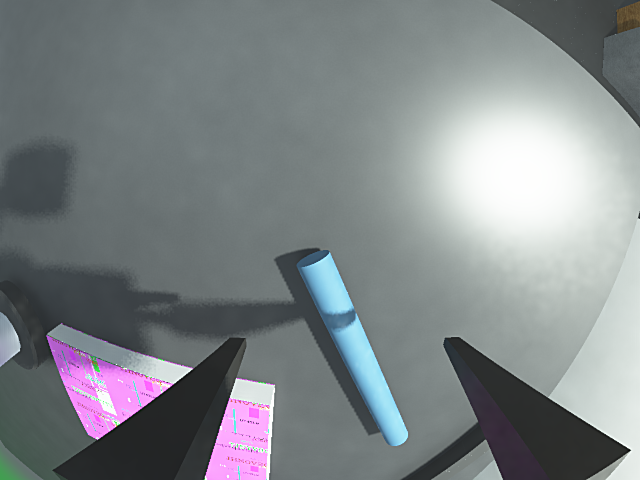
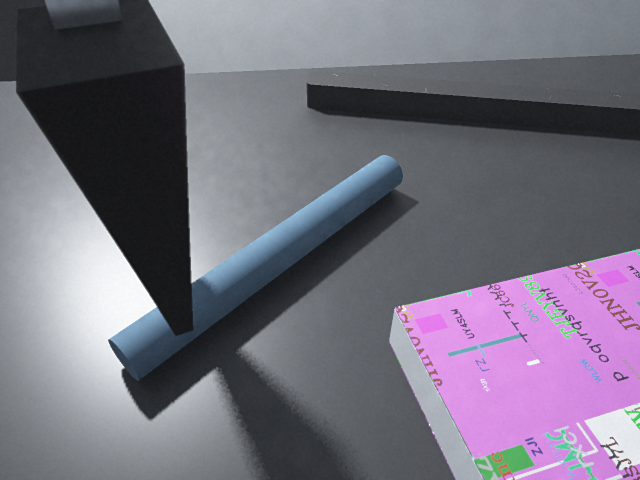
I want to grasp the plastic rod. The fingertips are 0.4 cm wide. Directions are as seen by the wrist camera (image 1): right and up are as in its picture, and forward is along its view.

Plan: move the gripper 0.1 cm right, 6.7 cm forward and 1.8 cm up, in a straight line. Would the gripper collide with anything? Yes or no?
Yes
